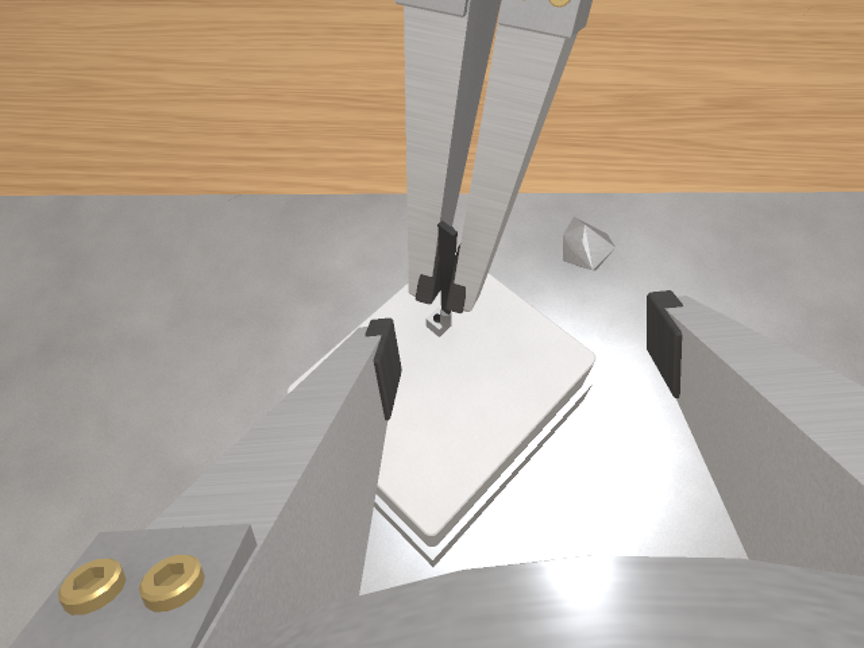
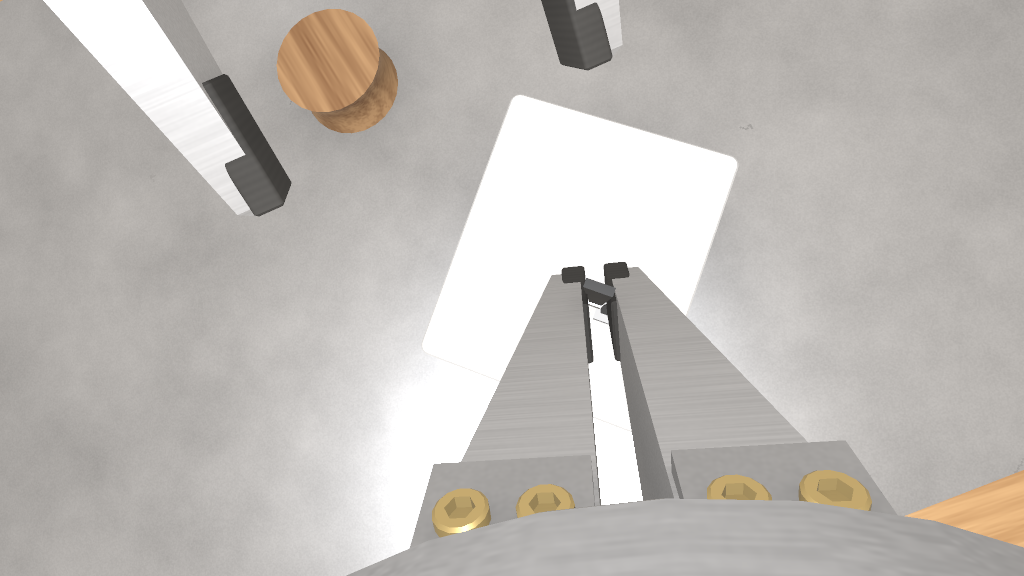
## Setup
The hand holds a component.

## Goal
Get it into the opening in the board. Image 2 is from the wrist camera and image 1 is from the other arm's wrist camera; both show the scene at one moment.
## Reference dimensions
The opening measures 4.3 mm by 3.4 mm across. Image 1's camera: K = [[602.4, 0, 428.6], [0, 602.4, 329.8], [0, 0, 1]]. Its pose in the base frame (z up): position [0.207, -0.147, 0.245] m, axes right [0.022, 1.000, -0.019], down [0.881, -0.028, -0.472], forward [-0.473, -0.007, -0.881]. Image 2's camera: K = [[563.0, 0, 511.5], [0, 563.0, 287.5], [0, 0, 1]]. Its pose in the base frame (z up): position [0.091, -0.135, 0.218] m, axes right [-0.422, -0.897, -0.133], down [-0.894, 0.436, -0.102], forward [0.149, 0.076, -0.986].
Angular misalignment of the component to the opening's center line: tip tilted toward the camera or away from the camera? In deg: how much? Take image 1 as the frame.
Toward, 1 deg
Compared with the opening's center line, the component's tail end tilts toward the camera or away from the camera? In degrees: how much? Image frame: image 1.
Away, 1 deg
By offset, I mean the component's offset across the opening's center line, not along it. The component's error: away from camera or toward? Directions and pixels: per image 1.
Toward the camera.
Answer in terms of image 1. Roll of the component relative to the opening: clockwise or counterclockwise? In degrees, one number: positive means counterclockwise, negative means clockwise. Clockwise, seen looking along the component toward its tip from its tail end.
0
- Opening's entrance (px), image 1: [438, 318]
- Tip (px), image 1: [445, 322]
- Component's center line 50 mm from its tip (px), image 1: [447, 238]
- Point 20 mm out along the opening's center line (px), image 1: [438, 289]
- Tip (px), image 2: [595, 303]
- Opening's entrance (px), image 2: [607, 311]
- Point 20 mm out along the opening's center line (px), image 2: [610, 306]
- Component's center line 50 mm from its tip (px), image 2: [599, 289]
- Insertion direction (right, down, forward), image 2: [0.13, 0.10, 0.99]
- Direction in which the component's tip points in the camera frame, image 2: [0.13, 0.09, 0.99]
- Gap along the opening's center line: 2.3 mm
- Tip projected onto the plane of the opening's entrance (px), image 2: [595, 304]
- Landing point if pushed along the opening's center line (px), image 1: [445, 326]
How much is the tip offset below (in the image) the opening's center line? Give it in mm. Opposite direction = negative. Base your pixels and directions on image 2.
-2.0
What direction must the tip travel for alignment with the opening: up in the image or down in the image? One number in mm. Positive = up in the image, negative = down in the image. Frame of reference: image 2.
-2.0
